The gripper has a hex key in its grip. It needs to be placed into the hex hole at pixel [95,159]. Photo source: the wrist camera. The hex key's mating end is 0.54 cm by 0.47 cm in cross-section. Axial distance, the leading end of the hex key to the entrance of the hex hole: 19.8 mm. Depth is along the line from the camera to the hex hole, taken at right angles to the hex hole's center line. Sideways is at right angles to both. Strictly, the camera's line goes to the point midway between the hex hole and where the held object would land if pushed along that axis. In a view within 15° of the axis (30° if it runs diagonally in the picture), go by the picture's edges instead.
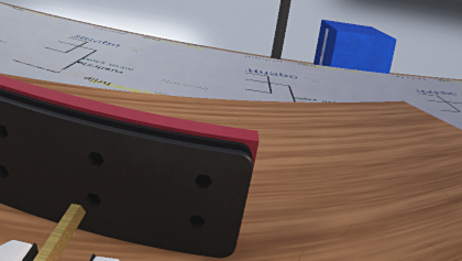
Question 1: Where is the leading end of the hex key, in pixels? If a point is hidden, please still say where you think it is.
(77, 210)
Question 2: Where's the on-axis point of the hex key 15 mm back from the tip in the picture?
(58, 239)
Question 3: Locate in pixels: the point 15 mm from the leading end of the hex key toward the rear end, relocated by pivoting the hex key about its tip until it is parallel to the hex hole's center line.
(59, 239)
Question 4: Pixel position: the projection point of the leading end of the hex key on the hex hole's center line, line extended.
(74, 189)
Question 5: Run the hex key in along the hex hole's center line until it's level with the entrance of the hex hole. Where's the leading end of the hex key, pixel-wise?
(97, 178)
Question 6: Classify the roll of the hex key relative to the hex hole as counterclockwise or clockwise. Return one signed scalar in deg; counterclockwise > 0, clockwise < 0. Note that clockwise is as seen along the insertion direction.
9
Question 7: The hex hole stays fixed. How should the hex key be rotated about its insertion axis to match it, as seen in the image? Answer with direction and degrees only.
clockwise 9 degrees
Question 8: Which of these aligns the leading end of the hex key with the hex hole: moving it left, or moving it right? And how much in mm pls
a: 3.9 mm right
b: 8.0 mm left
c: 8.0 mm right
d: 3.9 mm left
d
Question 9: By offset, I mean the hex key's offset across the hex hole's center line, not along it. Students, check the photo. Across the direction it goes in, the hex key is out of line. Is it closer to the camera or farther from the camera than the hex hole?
Farther
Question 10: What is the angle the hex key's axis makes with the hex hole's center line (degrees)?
0
